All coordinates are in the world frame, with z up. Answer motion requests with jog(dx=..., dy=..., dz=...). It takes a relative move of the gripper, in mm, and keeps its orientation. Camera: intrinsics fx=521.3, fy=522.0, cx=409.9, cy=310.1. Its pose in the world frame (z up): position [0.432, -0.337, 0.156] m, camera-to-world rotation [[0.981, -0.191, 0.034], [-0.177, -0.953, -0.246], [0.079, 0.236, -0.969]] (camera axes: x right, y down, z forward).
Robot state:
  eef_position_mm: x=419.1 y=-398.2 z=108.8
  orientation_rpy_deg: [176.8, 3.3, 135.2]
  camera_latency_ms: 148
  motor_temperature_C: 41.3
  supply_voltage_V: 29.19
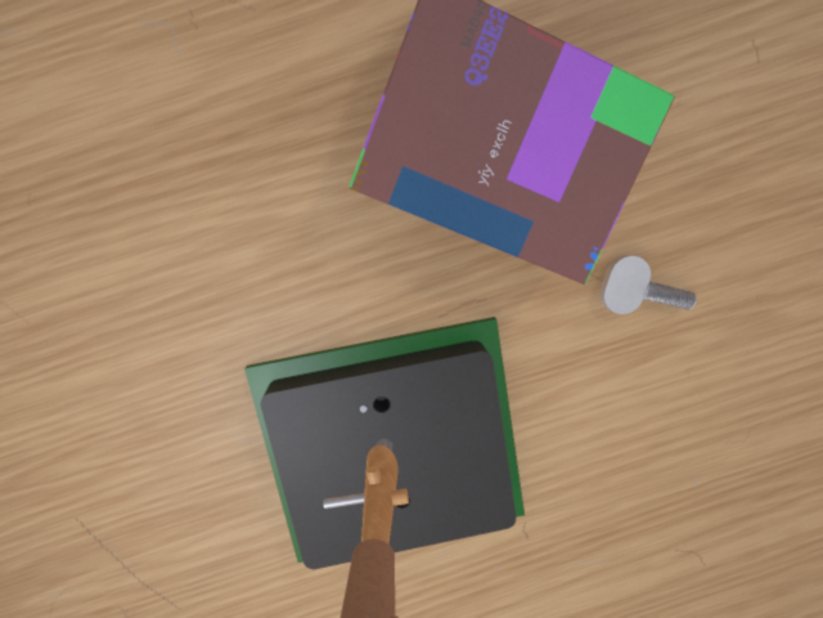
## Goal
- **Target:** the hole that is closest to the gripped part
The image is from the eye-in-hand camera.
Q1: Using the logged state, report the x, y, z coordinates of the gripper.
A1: x=419.1 y=-398.2 z=108.8
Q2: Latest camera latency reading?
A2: 148 ms
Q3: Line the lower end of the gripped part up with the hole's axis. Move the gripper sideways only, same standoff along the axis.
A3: jog(dx=0.0, dy=0.0, dz=0.0)
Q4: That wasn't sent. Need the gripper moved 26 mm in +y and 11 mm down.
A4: jog(dx=0.0, dy=26.0, dz=-11.0)
